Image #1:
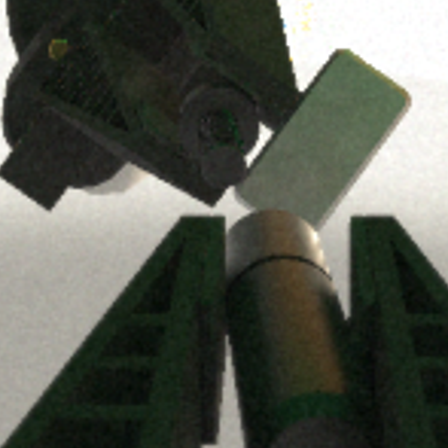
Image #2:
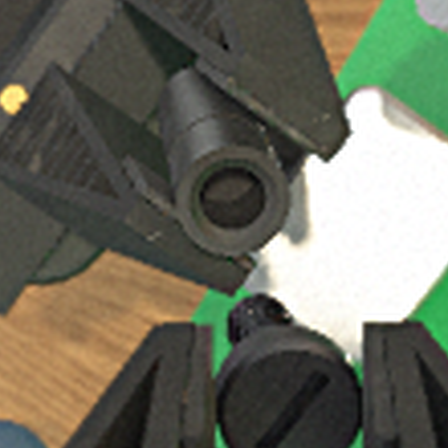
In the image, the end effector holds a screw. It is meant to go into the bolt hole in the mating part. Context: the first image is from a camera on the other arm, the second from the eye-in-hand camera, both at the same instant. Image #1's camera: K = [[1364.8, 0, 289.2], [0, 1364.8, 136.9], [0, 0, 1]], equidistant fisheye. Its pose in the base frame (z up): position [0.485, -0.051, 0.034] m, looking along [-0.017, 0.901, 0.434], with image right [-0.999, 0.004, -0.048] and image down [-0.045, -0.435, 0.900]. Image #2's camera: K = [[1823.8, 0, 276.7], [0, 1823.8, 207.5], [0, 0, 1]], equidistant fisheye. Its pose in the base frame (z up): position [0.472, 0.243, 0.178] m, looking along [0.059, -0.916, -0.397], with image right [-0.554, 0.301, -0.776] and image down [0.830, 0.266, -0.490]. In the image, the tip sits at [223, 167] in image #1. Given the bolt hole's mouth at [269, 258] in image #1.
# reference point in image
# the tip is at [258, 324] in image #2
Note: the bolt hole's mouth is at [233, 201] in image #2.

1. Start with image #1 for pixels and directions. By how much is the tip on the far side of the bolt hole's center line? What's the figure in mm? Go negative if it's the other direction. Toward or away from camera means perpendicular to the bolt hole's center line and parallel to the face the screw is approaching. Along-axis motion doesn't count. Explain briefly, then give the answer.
Tip at [223, 167], bolt hole at [269, 258]
Gap along the axis ≈ 24.8 mm
Pushed straight in, it lands at [236, 235]
Its miss has a component of 29.3 px closer to the camera
Scale that way ≈ 8.62 px/mm
Offset = 29.3 / 8.62 = 3.4 mm
Answer: -3.4
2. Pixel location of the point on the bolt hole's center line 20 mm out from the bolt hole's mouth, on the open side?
[255, 199]
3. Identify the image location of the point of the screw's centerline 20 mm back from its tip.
[218, 123]
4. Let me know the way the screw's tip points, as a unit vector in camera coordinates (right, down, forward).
[0.08, 0.28, -0.96]
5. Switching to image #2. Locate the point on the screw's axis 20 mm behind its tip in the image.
[288, 404]
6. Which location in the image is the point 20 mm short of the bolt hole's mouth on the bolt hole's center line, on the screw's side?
[253, 258]
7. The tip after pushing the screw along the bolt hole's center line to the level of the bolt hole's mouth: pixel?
[234, 245]
